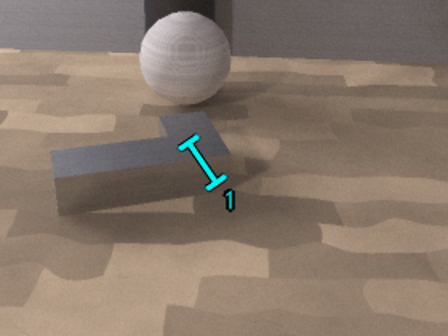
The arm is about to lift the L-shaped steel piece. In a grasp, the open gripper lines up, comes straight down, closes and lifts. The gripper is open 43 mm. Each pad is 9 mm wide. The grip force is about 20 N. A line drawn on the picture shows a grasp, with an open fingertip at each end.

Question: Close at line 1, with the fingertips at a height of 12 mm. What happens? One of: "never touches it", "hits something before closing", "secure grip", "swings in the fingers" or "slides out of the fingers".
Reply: hits something before closing
